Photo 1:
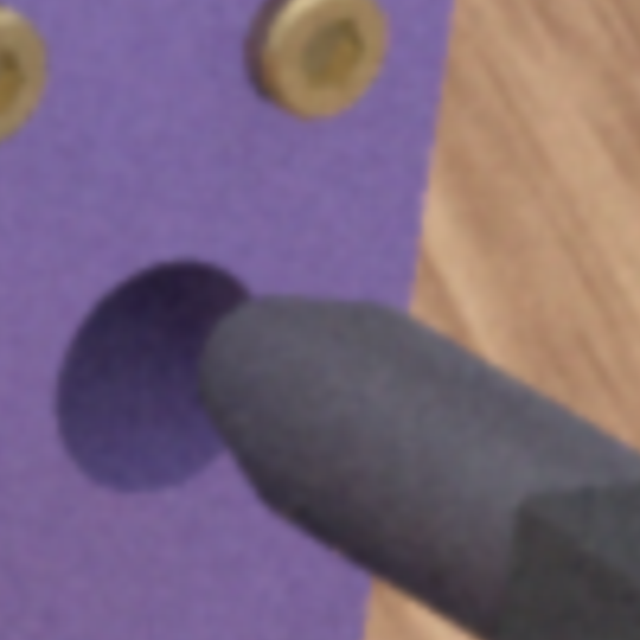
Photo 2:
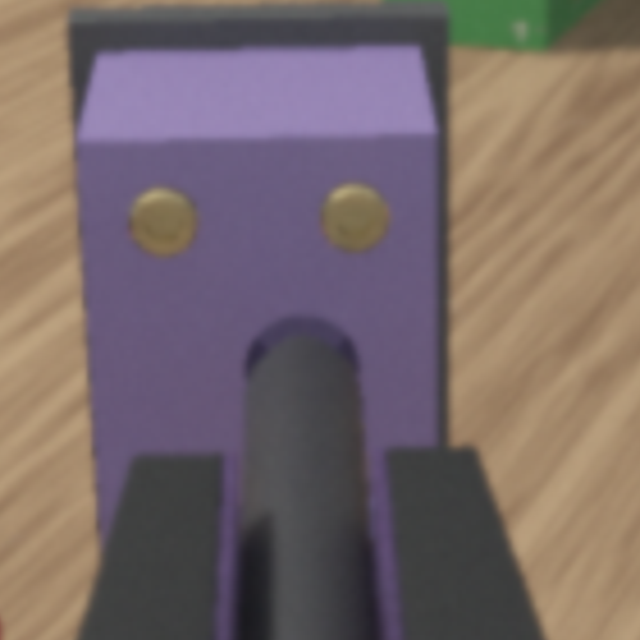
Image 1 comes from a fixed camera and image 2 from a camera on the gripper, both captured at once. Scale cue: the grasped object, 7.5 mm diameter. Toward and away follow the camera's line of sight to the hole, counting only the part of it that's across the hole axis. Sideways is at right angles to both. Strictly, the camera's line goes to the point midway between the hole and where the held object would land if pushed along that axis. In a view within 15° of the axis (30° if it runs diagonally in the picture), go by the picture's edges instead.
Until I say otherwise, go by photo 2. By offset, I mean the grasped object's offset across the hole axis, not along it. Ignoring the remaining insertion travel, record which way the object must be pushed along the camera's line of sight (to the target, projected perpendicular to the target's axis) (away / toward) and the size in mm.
Away, 2.2 mm
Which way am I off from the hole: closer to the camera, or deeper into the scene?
Closer to the camera.
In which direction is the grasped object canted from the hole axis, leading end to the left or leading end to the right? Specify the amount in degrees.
0°
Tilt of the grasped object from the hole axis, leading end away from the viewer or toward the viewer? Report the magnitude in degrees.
0°
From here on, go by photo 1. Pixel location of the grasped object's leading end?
(262, 365)
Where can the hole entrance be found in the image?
(161, 377)
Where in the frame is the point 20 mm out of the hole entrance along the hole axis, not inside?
(528, 604)
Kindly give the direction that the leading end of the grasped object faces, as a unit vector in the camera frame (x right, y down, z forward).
[-0.40, -0.32, 0.86]
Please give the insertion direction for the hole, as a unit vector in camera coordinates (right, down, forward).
[-0.40, -0.32, 0.86]
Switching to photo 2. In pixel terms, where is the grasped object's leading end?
(303, 368)
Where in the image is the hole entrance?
(302, 369)
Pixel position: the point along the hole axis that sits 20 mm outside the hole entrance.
(305, 501)
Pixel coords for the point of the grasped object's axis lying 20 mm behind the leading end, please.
(306, 505)
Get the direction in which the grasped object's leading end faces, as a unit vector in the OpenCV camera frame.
[-0.05, -0.37, 0.93]
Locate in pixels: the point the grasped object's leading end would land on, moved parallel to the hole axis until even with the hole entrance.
(302, 338)
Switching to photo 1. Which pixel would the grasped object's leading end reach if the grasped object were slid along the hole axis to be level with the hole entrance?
(171, 310)
